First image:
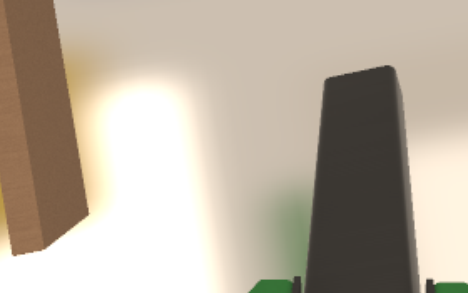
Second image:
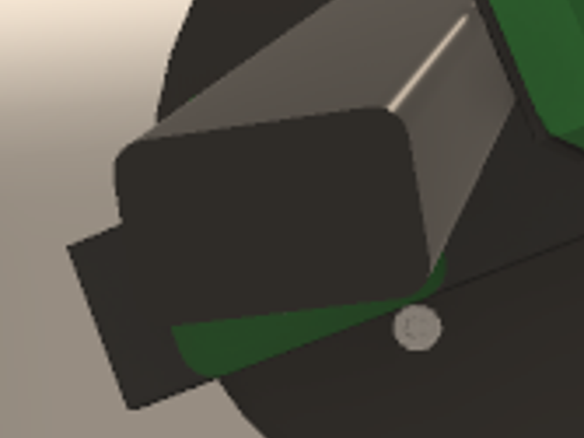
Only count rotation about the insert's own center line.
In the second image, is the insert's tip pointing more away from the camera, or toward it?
Toward
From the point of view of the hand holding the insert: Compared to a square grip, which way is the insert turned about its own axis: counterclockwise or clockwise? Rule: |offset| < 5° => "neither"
Counterclockwise
